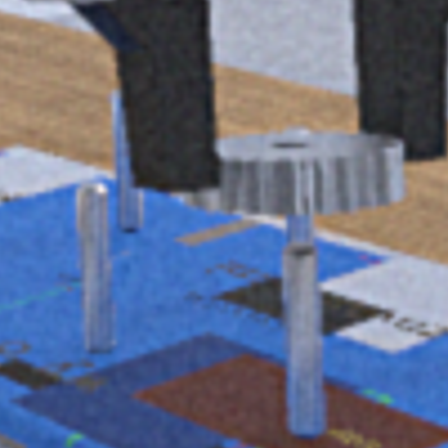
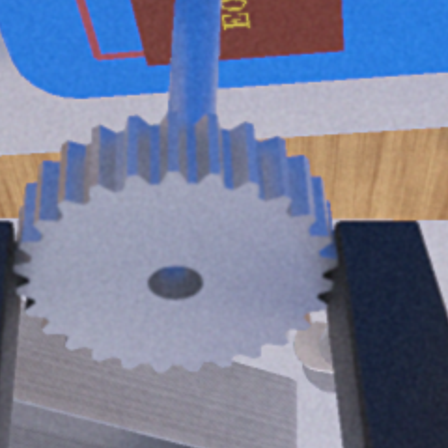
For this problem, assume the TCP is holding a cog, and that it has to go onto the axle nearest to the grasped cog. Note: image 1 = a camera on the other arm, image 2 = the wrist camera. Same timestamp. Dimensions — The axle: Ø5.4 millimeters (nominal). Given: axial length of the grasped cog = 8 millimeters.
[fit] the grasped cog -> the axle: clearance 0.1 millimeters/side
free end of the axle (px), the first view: [299, 245]
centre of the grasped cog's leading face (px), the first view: [293, 197]
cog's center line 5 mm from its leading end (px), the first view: [291, 164]
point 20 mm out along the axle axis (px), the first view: [293, 114]
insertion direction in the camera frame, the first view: [0.06, 0.99, 0.13]
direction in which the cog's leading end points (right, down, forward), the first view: [0.06, 1.00, 0.00]
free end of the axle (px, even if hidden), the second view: [189, 161]
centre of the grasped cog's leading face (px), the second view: [174, 224]
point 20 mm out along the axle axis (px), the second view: [180, 323]
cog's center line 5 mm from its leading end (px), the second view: [175, 261]
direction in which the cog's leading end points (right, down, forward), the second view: [0.00, -0.79, 0.61]
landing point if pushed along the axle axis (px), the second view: [177, 165]
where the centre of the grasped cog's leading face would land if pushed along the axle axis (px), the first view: [295, 248]
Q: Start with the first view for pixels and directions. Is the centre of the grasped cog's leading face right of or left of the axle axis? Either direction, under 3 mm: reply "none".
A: none
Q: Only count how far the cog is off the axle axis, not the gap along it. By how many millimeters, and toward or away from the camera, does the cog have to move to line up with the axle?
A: 1 mm away from the camera.
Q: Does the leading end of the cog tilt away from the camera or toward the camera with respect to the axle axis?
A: toward
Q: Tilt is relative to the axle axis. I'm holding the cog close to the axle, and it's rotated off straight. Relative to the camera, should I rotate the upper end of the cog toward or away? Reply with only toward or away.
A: toward
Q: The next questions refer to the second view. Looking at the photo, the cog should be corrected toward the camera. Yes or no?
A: Yes
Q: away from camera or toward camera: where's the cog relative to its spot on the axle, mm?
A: away from camera, 1 mm
